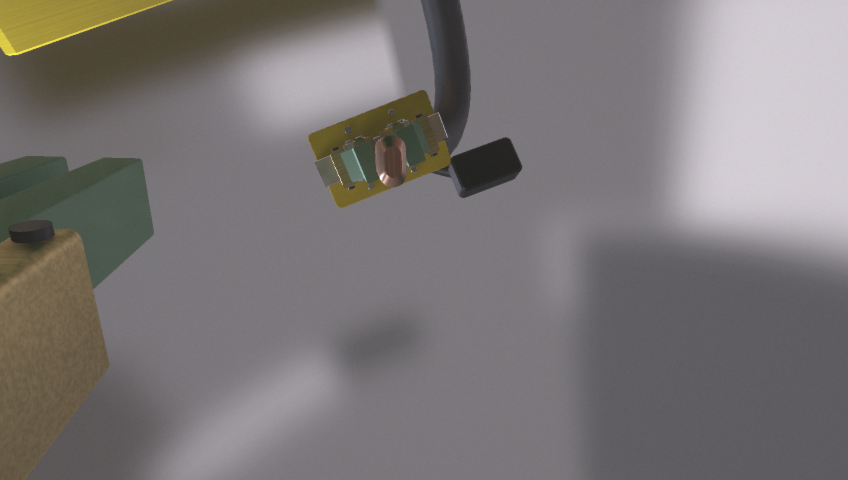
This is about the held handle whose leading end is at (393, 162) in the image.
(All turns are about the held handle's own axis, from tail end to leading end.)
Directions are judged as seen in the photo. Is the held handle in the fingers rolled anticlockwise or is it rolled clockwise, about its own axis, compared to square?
Clockwise

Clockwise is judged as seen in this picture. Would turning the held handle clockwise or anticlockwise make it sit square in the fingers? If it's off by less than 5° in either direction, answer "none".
Anticlockwise
